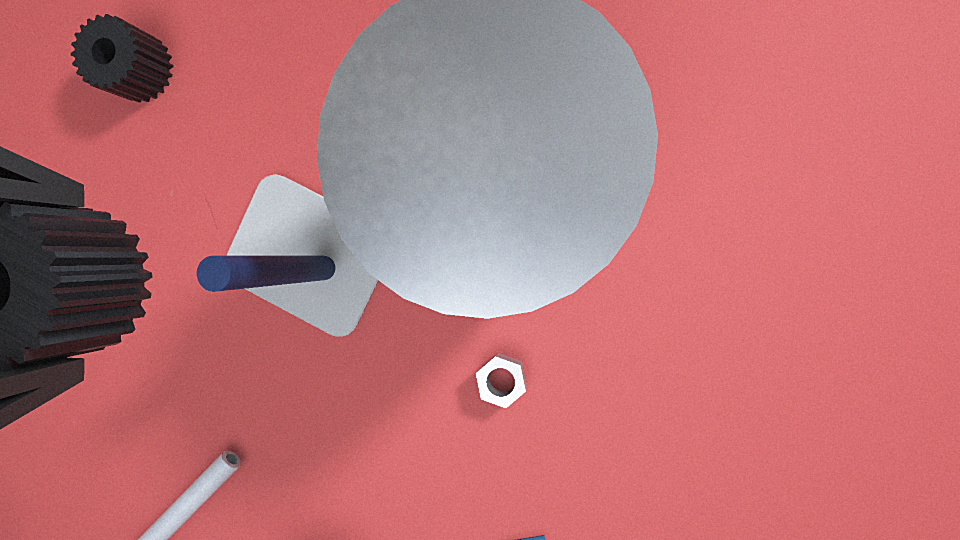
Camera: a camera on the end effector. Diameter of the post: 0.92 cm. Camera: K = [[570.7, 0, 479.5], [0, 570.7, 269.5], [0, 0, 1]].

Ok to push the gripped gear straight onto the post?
Yes. It's lined up and straight, so slide it straight on.
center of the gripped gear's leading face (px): (87, 280)
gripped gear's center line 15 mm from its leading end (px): (10, 284)
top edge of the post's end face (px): (212, 255)
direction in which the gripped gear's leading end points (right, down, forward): [0.13, -0.02, 0.99]
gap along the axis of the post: 39.5 mm
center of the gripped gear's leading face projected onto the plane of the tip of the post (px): (213, 273)
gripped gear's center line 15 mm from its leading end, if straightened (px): (10, 284)
